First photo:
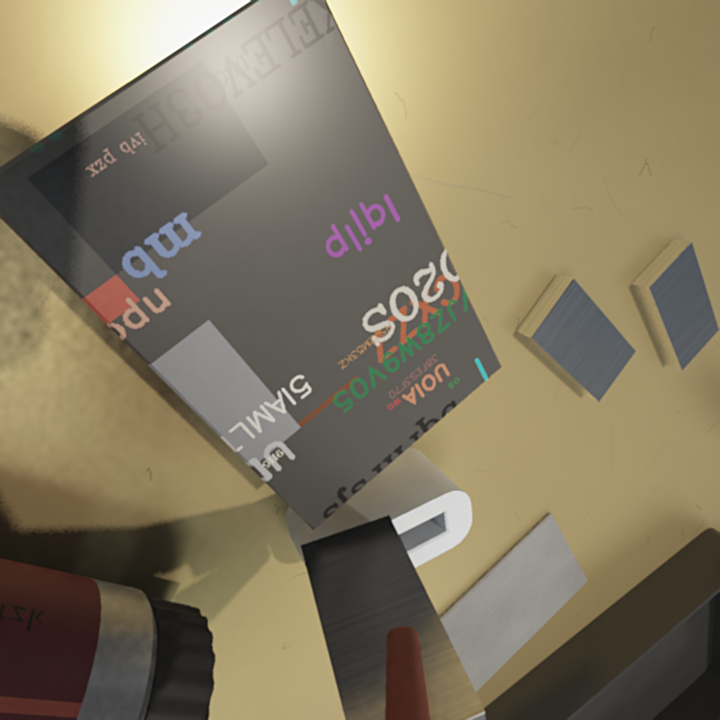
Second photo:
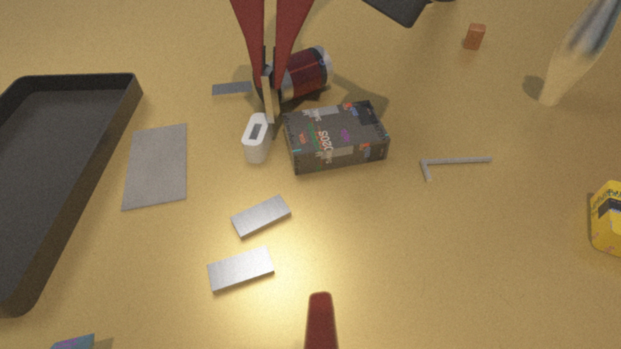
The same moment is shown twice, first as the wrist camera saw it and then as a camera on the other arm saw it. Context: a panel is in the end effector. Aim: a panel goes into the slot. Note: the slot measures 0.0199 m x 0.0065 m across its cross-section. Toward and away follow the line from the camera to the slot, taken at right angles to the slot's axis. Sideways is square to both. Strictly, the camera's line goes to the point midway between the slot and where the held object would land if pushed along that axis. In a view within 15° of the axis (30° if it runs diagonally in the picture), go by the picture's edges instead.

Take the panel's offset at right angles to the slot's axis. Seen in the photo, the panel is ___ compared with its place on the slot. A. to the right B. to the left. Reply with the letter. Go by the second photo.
A
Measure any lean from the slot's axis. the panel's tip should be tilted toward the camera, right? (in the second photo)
no
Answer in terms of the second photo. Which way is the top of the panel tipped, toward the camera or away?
away
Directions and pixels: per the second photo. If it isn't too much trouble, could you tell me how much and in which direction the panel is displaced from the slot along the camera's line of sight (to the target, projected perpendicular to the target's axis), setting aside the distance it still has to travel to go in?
10.6 mm away from the camera
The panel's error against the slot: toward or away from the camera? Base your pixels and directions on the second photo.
Away
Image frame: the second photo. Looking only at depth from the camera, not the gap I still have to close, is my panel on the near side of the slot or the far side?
It's on the far side.
